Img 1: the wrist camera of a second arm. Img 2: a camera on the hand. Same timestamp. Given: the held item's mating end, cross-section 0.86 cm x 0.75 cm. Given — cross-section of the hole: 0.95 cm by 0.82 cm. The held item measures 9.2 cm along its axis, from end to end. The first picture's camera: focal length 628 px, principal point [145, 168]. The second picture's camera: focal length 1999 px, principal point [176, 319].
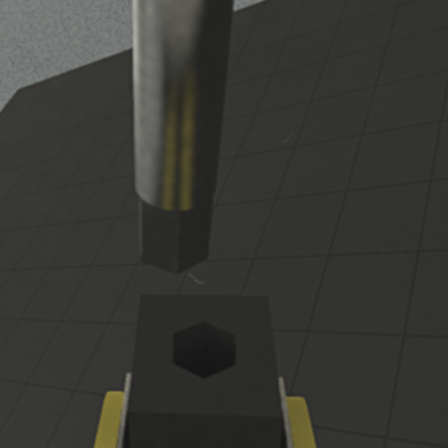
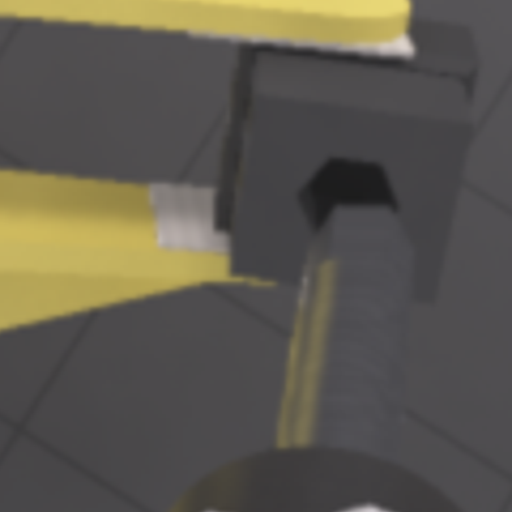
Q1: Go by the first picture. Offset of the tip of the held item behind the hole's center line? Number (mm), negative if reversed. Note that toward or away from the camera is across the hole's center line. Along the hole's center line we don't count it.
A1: 0.0

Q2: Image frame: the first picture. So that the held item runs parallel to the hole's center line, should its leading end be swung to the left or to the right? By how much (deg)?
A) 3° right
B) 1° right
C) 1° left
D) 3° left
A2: A

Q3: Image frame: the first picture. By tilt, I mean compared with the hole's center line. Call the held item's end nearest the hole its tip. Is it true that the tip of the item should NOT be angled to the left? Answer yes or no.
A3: yes

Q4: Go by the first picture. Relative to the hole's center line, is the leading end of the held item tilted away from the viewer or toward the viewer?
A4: away

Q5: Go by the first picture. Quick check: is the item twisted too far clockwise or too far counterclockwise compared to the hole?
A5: counterclockwise

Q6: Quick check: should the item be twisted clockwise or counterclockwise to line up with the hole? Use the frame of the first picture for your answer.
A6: clockwise

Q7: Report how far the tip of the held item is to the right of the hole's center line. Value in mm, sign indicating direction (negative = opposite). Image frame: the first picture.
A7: -3.6
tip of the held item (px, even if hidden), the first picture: [172, 249]
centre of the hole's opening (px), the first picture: [203, 348]
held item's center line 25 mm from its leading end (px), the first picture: [180, 55]
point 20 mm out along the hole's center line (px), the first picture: [203, 226]
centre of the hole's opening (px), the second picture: [348, 201]
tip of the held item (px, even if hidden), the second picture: [362, 244]
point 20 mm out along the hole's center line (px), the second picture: [357, 301]
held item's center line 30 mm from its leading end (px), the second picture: [337, 445]
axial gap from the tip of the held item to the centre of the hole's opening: 16.7 mm
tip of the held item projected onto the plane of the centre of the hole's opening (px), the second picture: [354, 165]
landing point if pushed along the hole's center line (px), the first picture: [176, 348]

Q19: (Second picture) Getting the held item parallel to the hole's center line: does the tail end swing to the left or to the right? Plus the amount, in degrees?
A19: right, 6°

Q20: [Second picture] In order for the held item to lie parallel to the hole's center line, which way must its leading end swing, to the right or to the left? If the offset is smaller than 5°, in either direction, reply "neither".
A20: left
